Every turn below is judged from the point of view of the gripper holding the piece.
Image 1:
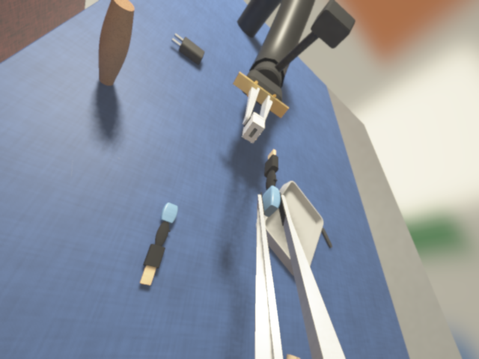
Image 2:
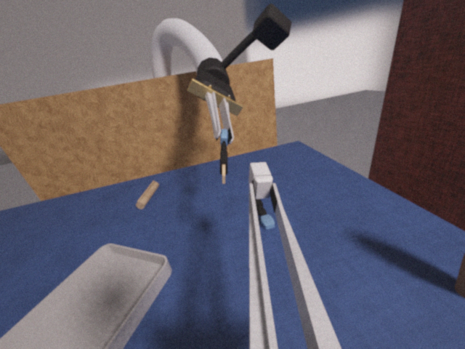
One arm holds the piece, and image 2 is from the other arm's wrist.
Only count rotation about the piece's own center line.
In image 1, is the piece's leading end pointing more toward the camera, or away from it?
away
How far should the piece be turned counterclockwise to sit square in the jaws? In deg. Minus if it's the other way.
+29
